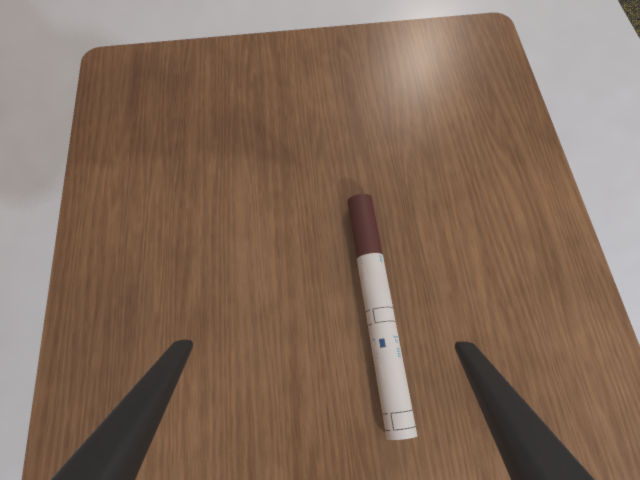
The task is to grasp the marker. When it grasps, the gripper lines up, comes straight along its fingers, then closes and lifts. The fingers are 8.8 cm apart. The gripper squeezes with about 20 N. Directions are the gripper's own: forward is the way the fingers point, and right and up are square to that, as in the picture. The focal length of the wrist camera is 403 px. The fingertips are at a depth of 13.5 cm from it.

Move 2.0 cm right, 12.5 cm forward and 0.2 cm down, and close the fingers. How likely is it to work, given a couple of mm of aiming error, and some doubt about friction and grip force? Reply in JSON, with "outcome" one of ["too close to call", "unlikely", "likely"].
{"outcome": "too close to call"}

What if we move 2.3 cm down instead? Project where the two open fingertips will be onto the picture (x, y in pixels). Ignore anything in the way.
[201, 396] and [446, 398]

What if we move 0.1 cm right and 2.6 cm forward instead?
[215, 302] and [438, 304]

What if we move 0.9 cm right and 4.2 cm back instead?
[179, 453] and [544, 456]

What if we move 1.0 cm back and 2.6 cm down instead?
[193, 425] and [453, 427]

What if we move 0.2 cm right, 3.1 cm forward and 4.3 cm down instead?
[230, 376] and [426, 378]

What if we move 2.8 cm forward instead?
[213, 300] and [434, 301]

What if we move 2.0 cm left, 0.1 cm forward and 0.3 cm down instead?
[137, 348] and [394, 350]

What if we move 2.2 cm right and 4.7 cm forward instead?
[273, 277] and [472, 277]
